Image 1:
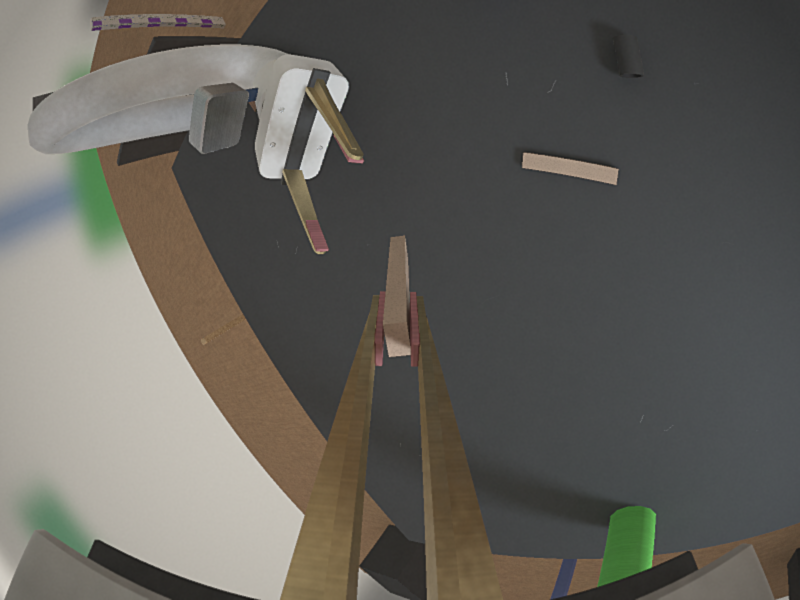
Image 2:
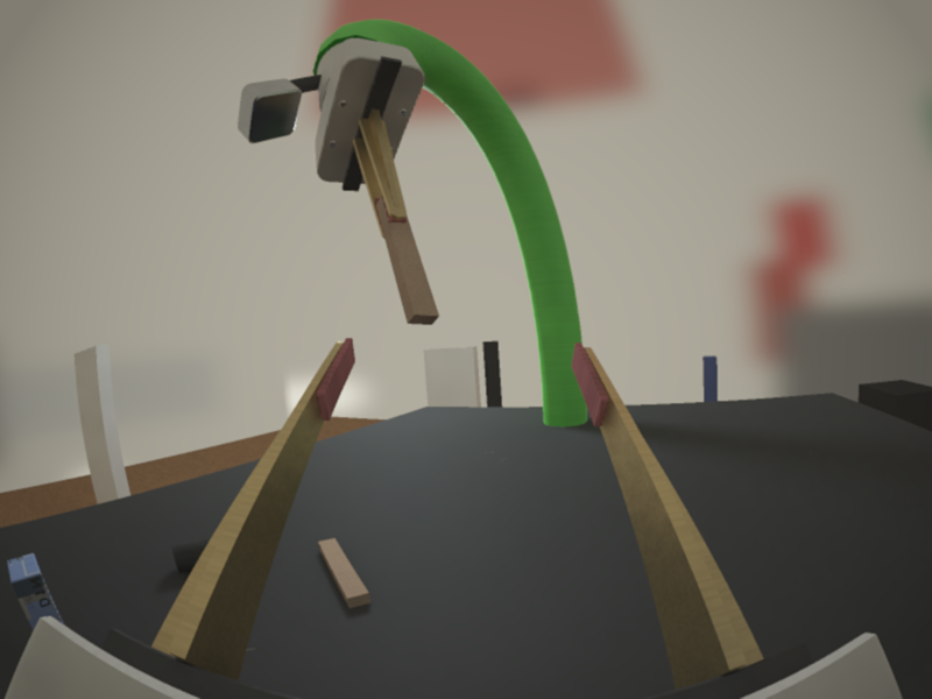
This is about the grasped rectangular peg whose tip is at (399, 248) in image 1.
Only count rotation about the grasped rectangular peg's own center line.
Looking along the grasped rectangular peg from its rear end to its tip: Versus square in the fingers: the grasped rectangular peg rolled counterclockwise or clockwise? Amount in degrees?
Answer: 9° counterclockwise

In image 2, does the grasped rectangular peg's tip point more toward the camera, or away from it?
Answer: toward

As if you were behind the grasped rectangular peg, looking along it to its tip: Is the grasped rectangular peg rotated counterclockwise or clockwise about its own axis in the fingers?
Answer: counterclockwise
